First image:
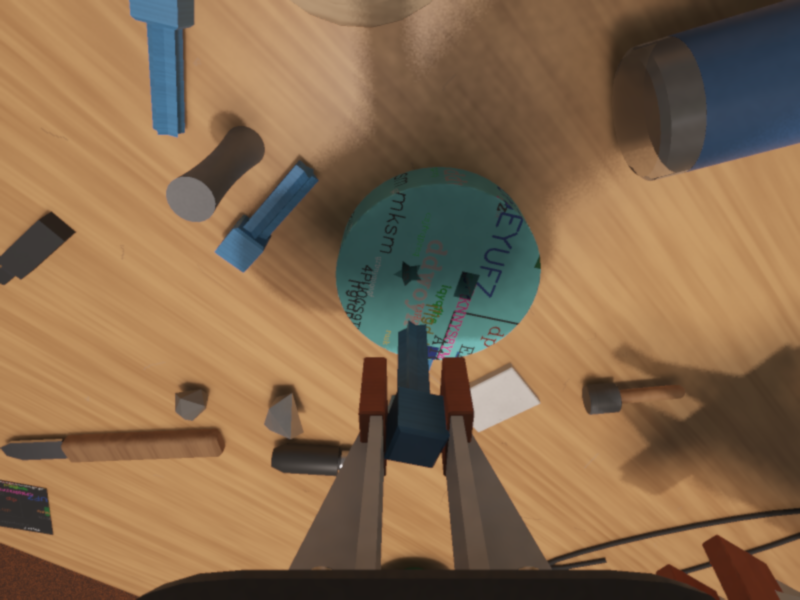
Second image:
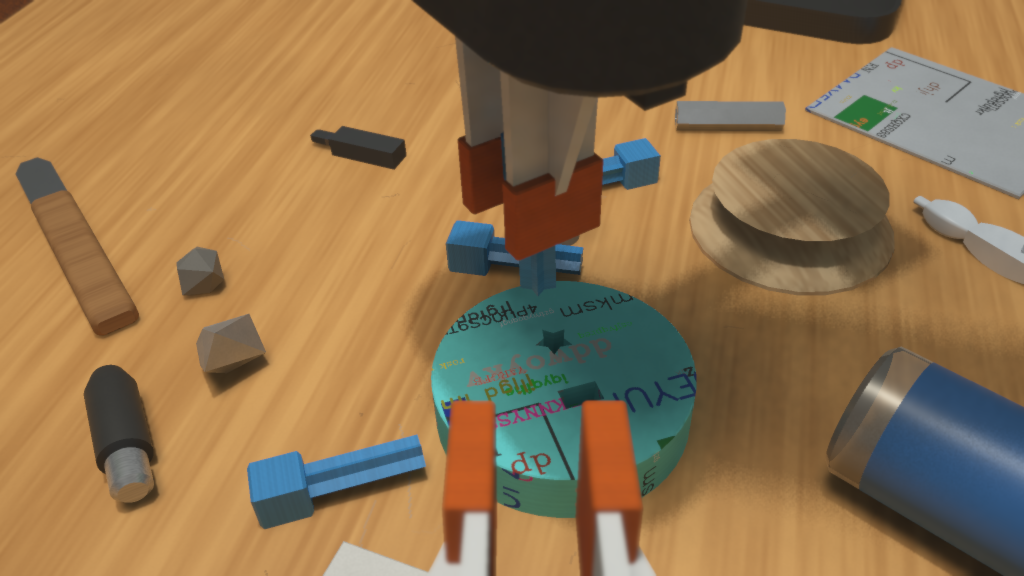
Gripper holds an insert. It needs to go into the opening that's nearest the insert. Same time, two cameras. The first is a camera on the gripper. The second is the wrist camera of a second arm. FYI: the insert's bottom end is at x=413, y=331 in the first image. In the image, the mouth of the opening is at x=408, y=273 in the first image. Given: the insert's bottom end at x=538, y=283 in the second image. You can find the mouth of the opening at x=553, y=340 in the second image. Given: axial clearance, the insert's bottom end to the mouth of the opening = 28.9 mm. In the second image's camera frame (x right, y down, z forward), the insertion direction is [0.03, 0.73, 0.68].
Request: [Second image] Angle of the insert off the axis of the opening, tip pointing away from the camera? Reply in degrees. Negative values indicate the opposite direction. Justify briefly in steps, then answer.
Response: If it were straight, the insert would be seen about 47° from end-on
It's seen about 47° from end-on
Its back end leans 47 - 47 = 0°
Answer: 0

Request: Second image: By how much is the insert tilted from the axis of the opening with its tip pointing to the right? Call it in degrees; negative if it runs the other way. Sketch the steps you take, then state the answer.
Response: Tip at x=538, y=283
10 mm back along its center line: x=537, y=258
If it were straight, that would be at x=538, y=257
The difference has a component of 0.6 px to the left
At about 3.52 px/mm, that's 0.6 / 3.52 = 0.2 mm
Its back end leans asin(0.2 / 10) = 1° that way, so its tip points to the right
Answer: +1

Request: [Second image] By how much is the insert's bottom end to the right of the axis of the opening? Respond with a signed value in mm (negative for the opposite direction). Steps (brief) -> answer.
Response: Tip at x=538, y=283, opening at x=553, y=340
Gap along the axis ≈ 28.9 mm
Pushed straight in, it lands at x=539, y=351
Its miss has a component of 14.7 px to the left
Scale that way ≈ 3.17 px/mm
Offset = 14.7 / 3.17 = 4.6 mm
Answer: -4.6

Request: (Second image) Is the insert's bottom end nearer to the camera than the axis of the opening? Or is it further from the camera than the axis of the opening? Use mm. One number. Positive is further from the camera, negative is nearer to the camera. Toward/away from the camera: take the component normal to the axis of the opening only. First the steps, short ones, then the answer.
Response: The second image: tip at x=538, y=283, opening at x=553, y=340
The first image: tip at x=413, y=331, opening at x=408, y=273
Let g be the gap along the axis, d the offset away from the second image's camera, and s the offset to the right in the second image
s ≈ -4.6 mm
In the second image it looks 16.5 mm out along the axis: 0.69 g + 0.72 d + 0.01 s = 16.5
In the first image it looks 20.3 mm out along the axis: 0.51 g - 0.49 d - 0.71 s = 20.3
Solving: g = 28.9 mm, d = -4.7 mm
Answer: -4.7
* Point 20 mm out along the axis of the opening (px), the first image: x=409, y=301
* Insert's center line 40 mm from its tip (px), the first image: x=415, y=421
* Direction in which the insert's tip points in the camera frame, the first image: [0.01, -0.56, 0.83]
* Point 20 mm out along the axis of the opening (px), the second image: x=554, y=294
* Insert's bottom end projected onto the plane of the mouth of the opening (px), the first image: x=412, y=287
